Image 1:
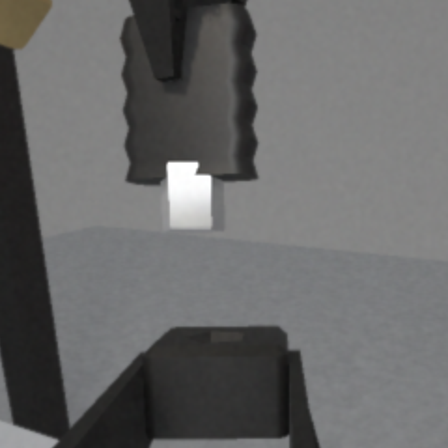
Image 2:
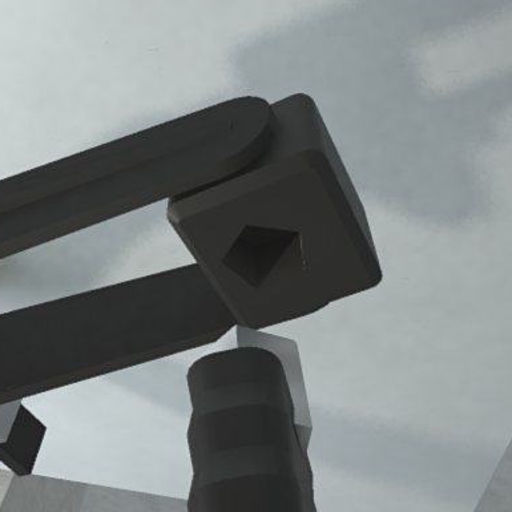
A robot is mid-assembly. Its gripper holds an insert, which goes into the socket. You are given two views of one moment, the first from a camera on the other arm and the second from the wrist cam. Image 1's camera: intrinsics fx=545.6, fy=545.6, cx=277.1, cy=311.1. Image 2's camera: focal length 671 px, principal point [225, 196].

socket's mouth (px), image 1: [216, 336]
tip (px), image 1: [193, 231]
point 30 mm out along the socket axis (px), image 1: [213, 230]
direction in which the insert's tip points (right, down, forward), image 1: [0.01, 1.00, 0.09]
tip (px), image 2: [247, 360]
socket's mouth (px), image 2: [265, 256]
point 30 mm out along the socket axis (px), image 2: [274, 376]
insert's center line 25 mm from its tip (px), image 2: [262, 506]
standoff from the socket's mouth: 29.8 mm
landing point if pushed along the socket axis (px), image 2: [243, 243]
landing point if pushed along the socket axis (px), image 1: [197, 338]
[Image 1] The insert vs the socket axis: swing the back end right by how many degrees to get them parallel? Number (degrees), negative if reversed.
0
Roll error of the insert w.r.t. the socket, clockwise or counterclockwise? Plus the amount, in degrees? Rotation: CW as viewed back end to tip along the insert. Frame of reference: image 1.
clockwise, 13°
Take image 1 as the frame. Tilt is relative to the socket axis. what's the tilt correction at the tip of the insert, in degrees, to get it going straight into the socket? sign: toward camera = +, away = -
-3°
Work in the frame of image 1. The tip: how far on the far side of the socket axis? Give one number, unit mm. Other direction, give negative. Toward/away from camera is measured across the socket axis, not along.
-1.7
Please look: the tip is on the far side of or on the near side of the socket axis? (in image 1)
near side
